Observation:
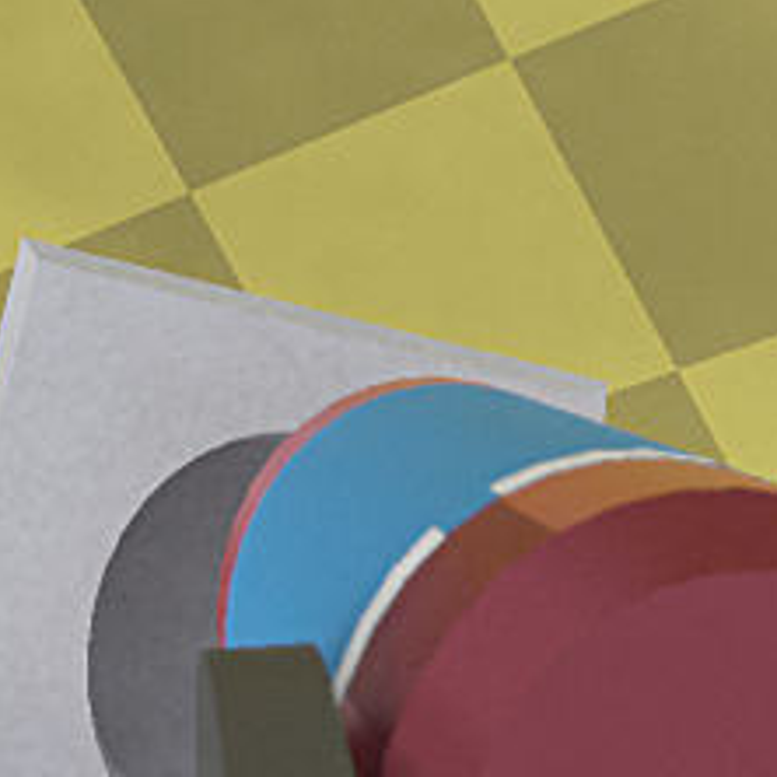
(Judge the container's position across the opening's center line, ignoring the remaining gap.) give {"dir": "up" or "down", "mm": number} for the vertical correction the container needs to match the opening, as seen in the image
{"dir": "down", "mm": 3.2}

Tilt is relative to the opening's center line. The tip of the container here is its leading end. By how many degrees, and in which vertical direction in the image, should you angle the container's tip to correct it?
8° down

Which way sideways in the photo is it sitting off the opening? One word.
right

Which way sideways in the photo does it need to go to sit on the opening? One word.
left
